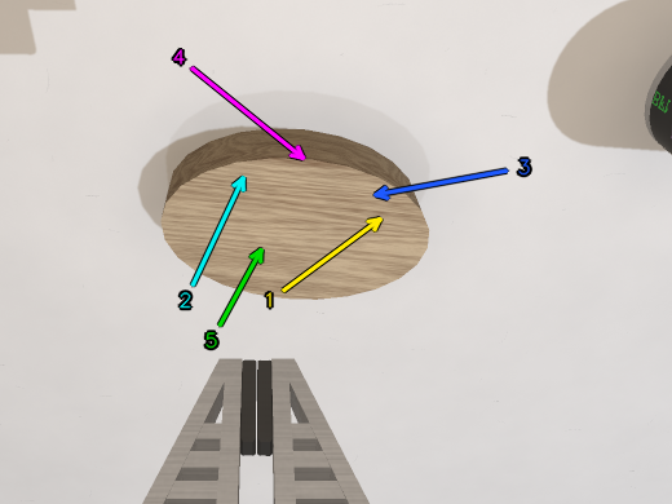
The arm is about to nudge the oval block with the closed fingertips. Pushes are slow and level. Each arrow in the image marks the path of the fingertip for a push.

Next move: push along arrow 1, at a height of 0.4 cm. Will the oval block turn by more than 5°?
Yes
